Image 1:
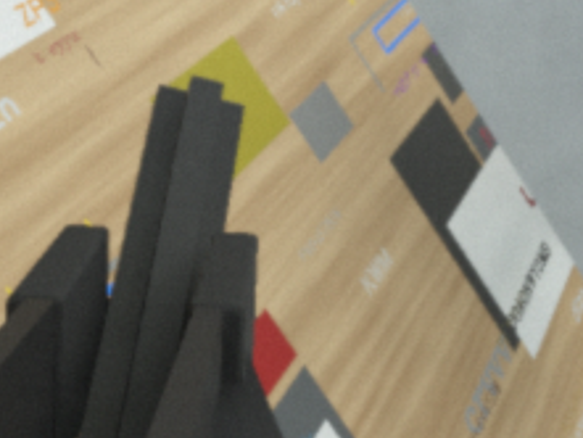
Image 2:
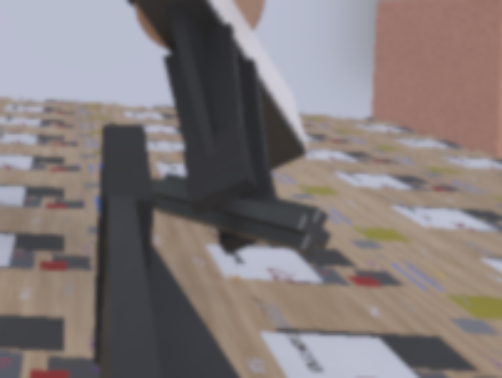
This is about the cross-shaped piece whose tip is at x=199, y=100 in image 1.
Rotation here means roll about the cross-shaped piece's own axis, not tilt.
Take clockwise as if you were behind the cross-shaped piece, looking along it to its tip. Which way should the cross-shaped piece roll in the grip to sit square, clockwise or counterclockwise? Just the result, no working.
Counterclockwise
